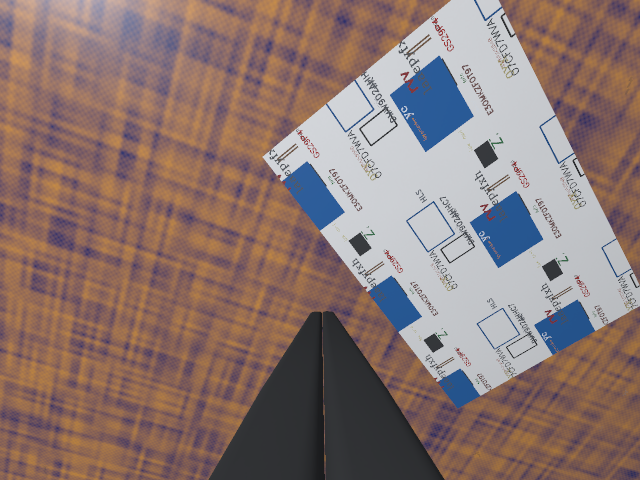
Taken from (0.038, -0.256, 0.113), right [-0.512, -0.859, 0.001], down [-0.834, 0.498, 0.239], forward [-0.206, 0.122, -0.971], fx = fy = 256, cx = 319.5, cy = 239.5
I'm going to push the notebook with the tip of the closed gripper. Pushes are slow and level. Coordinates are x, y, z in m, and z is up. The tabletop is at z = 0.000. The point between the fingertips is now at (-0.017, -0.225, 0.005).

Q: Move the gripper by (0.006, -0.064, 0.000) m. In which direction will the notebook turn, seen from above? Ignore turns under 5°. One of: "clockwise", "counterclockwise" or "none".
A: none
